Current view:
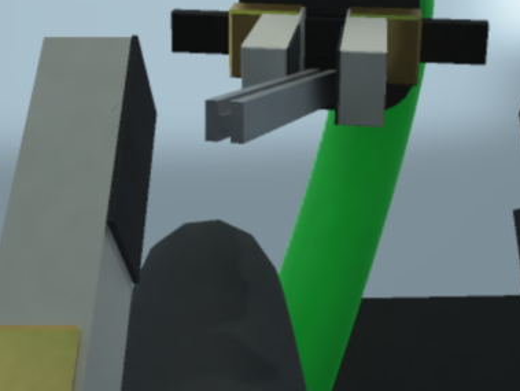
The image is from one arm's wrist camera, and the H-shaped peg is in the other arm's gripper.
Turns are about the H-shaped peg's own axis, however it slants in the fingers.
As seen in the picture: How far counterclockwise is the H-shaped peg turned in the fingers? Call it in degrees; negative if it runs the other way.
2
